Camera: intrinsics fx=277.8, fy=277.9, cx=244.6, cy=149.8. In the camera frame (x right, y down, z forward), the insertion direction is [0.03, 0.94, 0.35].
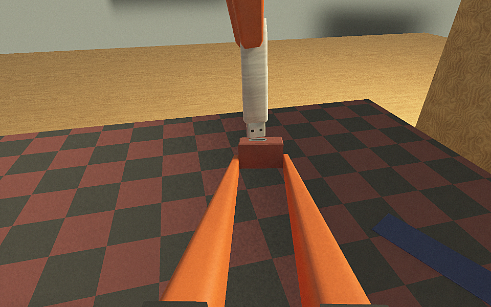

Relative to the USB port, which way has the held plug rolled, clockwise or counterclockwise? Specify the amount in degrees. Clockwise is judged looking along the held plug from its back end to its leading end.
counterclockwise, 18.0°
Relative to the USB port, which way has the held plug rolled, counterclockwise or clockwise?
counterclockwise
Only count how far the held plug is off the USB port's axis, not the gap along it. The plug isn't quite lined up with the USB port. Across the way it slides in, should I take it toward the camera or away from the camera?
away
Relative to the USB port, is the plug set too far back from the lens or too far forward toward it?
Too far forward toward the lens, 48 mm.
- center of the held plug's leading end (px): (256, 136)
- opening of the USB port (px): (257, 139)
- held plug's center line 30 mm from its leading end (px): (254, 64)
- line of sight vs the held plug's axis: 71.5°
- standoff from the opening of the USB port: 17 mm
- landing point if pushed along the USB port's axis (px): (256, 172)
